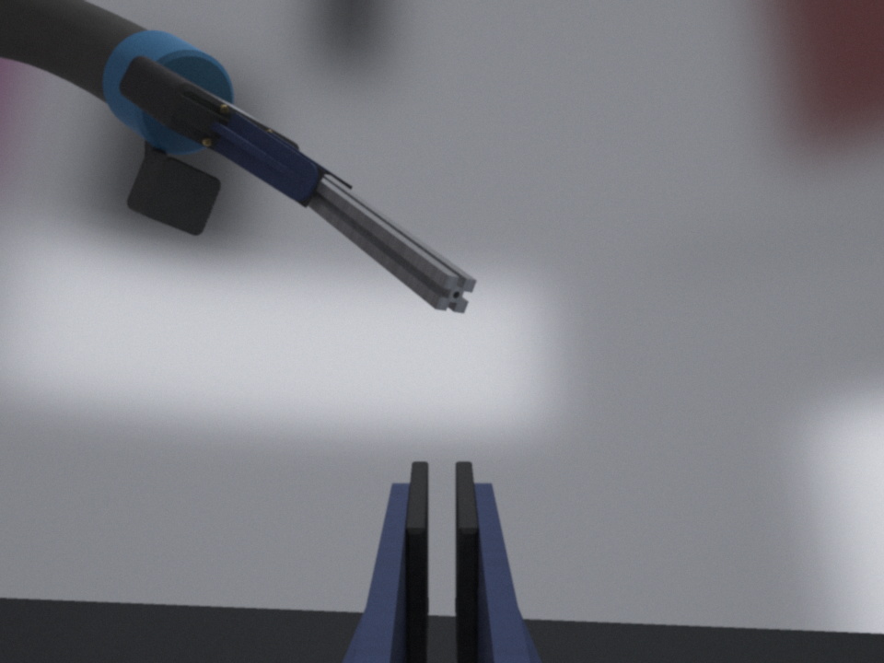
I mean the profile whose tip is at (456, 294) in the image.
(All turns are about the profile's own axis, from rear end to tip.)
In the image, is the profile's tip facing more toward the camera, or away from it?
toward
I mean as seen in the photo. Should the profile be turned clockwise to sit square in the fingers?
yes
